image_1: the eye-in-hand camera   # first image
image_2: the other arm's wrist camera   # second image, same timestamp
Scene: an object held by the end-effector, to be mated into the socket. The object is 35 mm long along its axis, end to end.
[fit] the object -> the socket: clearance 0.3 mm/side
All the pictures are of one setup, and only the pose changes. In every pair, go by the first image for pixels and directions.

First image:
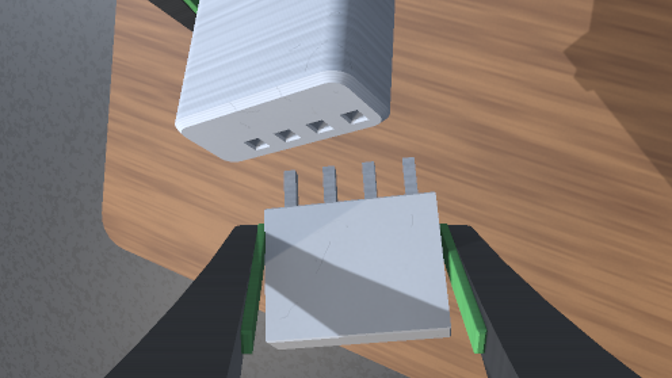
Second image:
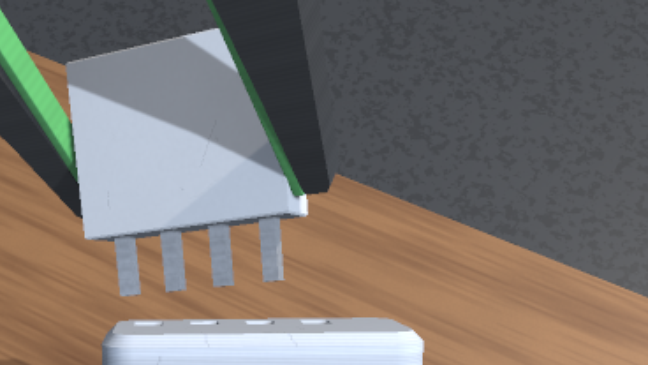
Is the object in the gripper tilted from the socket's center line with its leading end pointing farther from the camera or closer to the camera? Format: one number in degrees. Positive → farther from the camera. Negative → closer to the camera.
-2
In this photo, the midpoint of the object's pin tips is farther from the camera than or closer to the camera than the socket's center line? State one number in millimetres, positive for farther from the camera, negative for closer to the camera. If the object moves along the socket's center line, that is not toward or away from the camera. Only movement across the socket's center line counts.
5.5
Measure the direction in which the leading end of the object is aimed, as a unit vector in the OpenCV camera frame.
[-0.05, -0.92, 0.39]

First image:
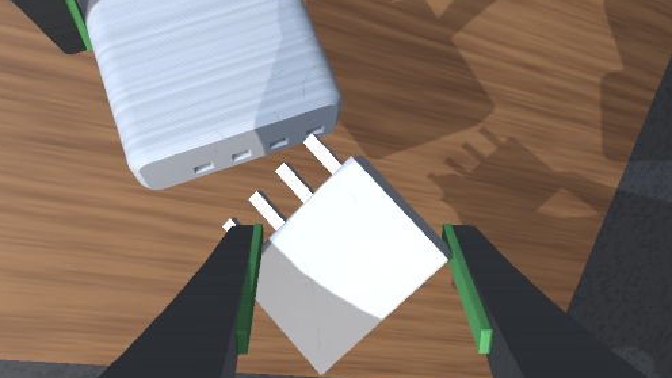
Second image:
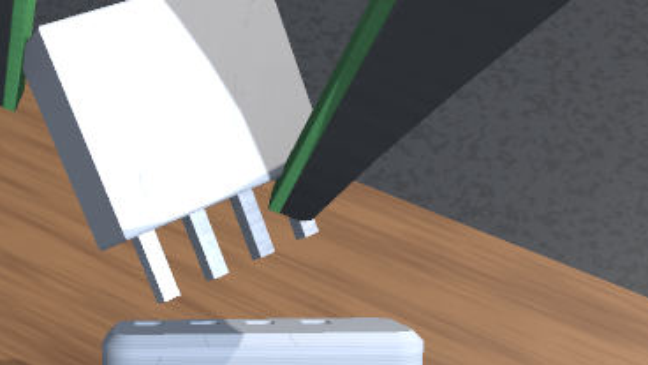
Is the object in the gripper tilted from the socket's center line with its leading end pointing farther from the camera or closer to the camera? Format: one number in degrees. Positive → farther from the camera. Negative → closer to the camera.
-3
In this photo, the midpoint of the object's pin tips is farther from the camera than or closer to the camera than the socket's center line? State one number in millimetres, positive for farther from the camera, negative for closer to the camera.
-3.7
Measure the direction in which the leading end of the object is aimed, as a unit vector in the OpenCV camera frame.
[-0.67, -0.72, 0.17]
